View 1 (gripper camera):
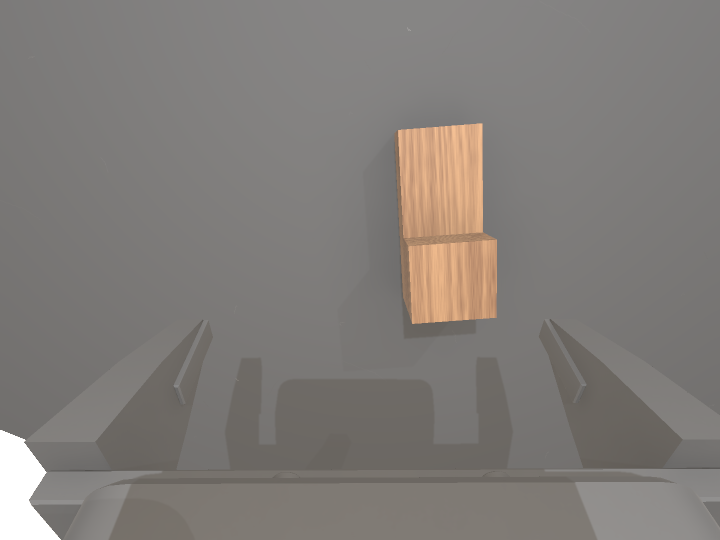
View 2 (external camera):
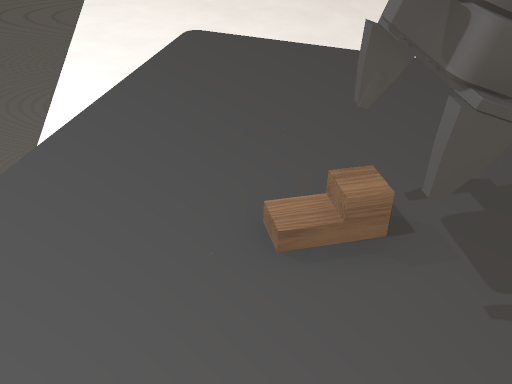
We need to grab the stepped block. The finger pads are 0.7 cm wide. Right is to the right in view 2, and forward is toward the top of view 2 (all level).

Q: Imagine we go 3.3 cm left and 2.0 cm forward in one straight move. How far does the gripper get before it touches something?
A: All the way
